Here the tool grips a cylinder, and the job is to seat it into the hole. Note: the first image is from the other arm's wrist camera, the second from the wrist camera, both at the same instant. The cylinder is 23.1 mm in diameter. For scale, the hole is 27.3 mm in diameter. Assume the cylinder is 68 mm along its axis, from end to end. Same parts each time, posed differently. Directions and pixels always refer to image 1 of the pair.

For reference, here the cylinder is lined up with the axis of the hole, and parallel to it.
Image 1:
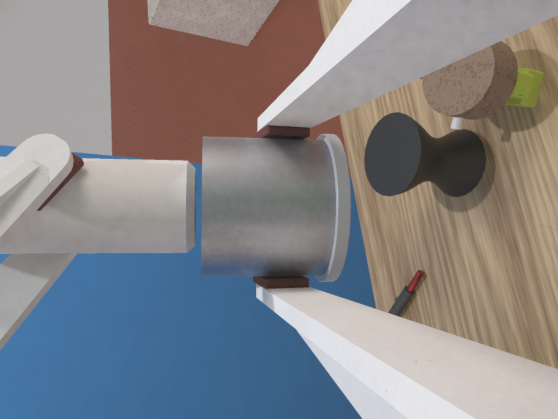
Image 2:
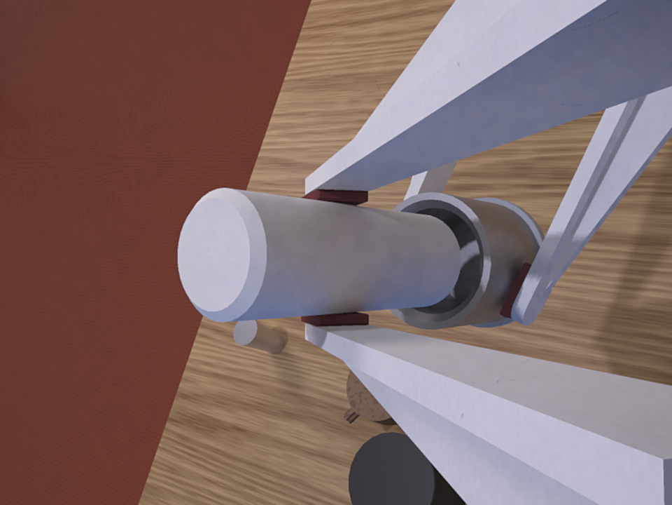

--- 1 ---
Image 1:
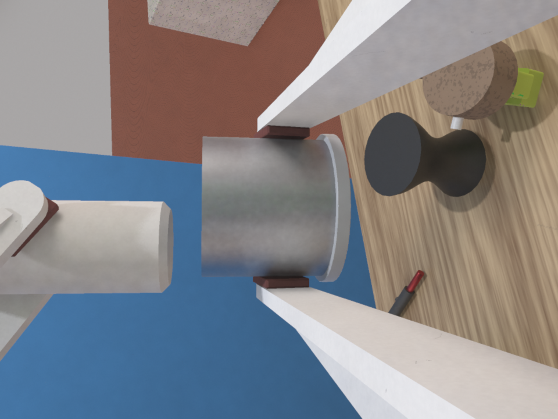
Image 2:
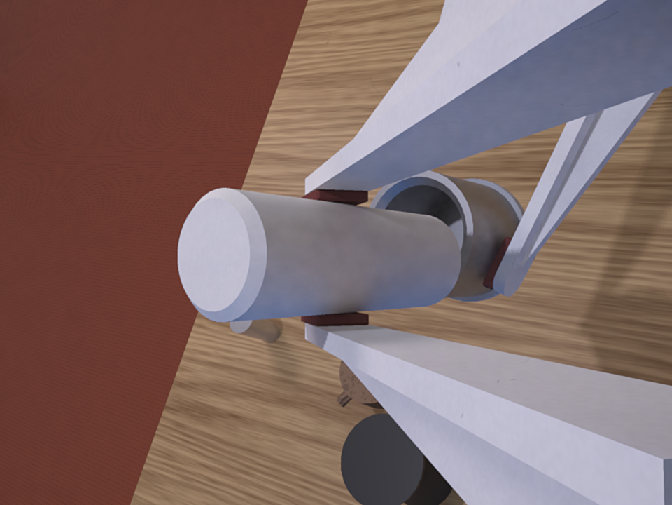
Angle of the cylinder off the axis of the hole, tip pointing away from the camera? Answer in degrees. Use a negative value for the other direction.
-0.6
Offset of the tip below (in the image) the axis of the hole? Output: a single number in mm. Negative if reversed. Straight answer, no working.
10.1

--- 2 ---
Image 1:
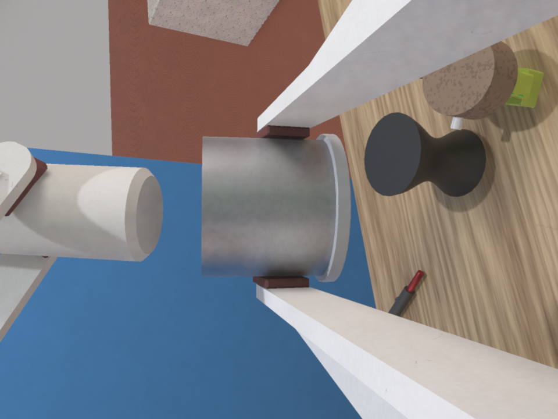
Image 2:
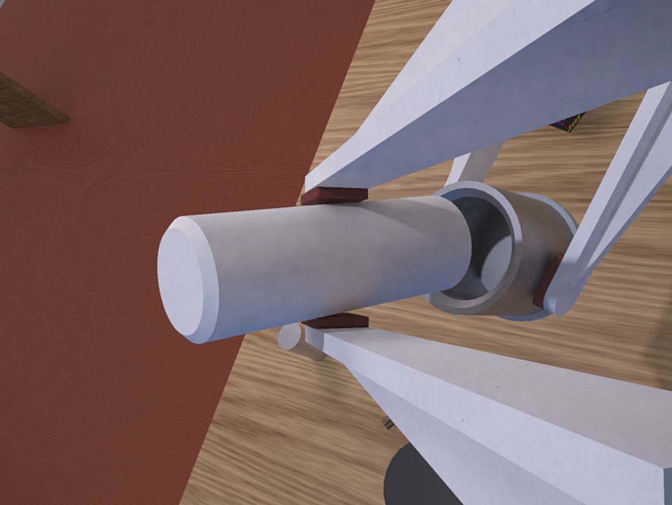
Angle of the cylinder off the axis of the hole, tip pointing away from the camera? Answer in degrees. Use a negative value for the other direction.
-13.3
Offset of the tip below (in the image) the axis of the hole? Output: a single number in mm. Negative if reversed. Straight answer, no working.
2.1

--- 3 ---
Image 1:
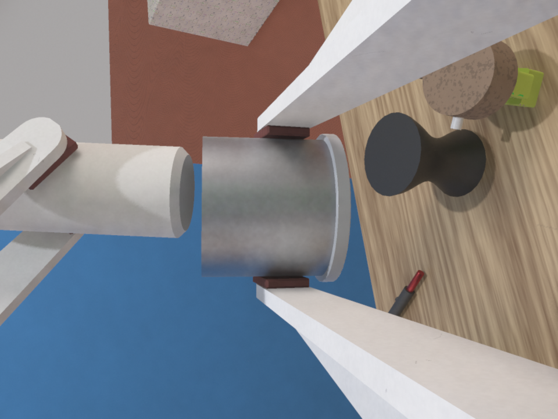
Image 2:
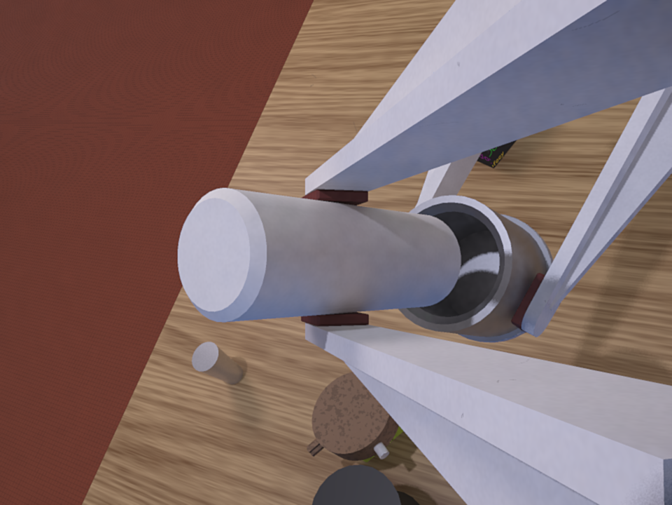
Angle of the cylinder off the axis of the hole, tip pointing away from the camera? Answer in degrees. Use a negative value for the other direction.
-9.2
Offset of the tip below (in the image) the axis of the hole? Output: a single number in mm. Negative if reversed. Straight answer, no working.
-3.5

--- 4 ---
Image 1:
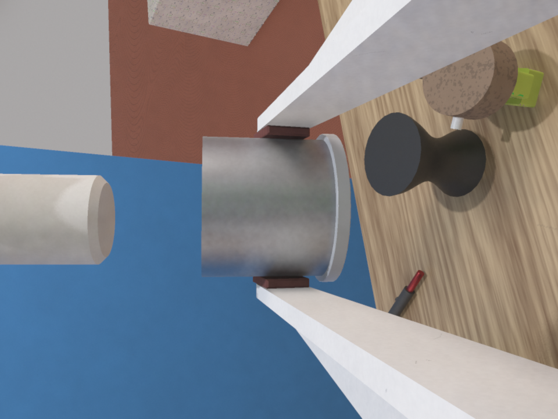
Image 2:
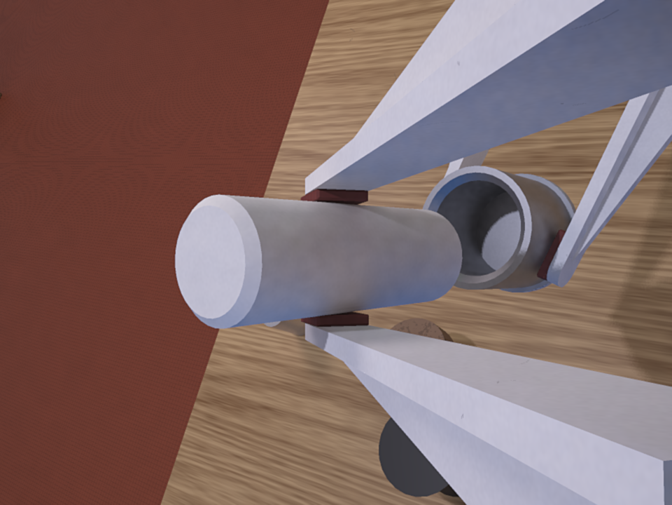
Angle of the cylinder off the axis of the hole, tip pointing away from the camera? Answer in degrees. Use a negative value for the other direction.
-2.4
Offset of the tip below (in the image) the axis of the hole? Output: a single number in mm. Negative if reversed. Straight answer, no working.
3.5

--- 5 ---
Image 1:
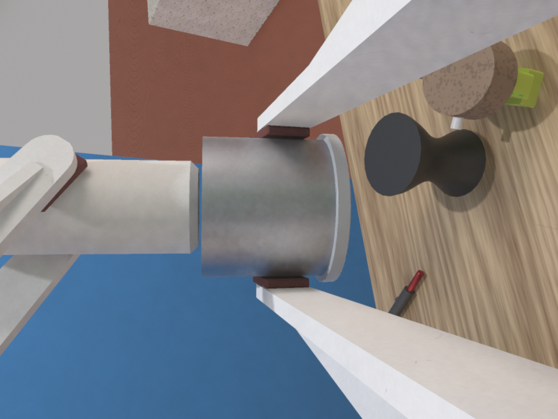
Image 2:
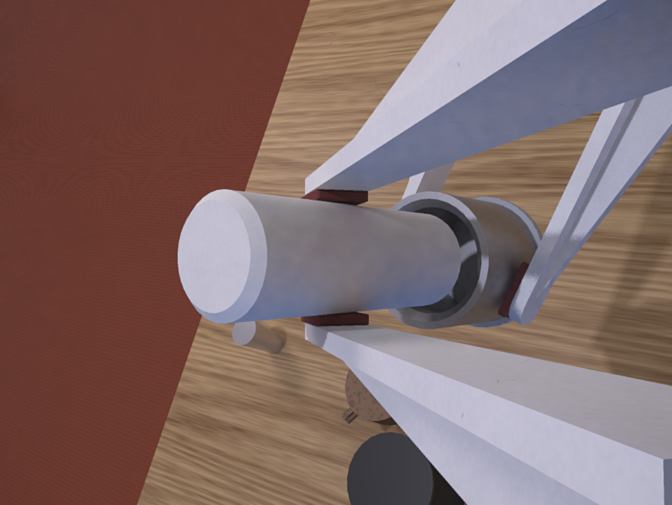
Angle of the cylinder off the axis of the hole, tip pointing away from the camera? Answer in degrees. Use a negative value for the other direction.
-0.4
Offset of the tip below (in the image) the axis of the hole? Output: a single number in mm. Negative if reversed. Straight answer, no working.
0.1
